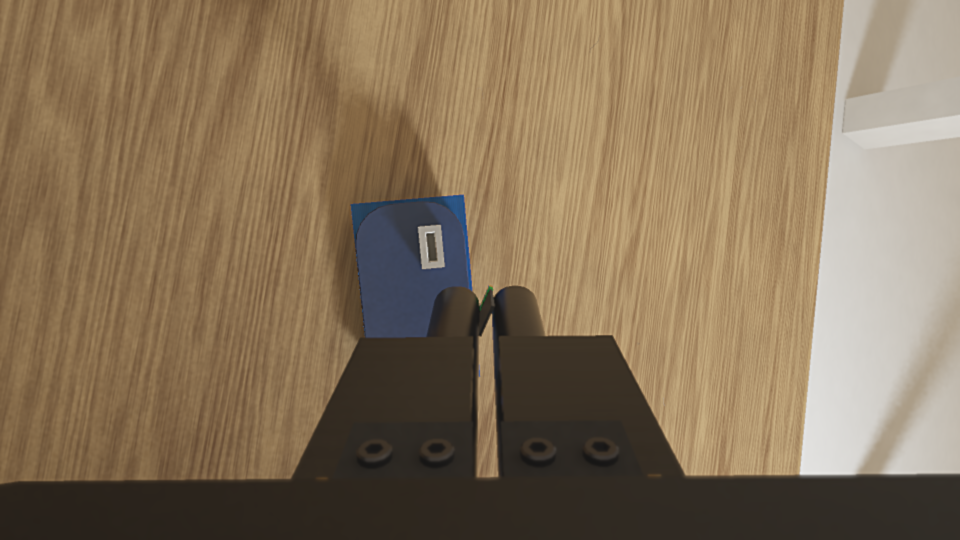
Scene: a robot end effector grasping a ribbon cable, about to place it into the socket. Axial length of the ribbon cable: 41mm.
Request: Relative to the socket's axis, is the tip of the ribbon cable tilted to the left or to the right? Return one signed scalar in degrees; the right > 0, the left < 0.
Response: 4.7
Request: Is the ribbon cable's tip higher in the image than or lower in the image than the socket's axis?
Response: lower
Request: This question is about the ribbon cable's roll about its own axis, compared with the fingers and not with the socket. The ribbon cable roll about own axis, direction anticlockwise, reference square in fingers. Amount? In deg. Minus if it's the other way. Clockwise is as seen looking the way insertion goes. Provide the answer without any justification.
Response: -24.2
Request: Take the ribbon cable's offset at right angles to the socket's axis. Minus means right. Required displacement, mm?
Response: 15.4 mm
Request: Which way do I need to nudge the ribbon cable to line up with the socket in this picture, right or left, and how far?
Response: Left, 15.4 mm
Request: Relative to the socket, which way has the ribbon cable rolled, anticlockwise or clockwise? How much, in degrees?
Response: clockwise, 28.5 degrees
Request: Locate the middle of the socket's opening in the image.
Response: (431, 247)
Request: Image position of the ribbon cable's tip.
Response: (485, 296)
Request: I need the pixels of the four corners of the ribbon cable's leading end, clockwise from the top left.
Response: (489, 284), (492, 285), (482, 308), (479, 307)
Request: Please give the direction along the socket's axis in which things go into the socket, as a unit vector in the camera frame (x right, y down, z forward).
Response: [-0.07, -0.08, 0.99]
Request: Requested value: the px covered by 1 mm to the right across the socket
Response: 3.4
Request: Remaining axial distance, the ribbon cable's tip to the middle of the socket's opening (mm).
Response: Can't tell exactly from nearly end-on: roughly 0 to 13 mm. A look from the side would help.
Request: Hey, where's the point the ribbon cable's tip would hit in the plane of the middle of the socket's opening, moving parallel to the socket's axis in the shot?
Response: (483, 291)
